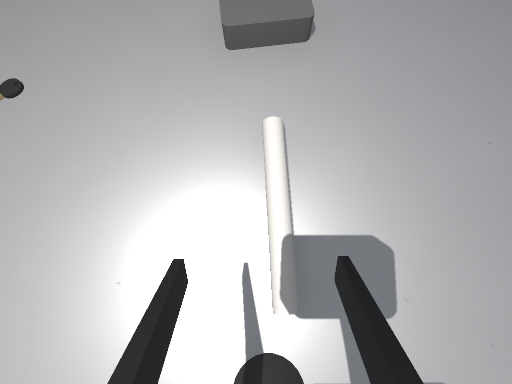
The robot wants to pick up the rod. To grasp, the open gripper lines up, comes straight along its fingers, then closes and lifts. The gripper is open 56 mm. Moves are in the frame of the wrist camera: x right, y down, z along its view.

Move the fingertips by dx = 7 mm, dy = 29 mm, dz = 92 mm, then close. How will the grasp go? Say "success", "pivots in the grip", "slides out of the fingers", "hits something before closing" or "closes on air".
success

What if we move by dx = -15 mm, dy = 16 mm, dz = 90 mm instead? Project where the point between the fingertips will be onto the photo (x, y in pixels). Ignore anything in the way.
[237, 252]

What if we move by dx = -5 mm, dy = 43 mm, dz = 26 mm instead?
[249, 341]

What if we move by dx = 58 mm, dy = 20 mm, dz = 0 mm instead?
[416, 321]

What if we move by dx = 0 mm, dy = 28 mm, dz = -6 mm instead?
[261, 354]

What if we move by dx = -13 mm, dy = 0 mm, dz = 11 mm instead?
[229, 260]

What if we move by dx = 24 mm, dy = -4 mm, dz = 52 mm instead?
[300, 233]

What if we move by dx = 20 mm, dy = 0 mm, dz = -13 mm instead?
[325, 281]

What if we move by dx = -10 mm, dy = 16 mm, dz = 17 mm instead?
[237, 291]
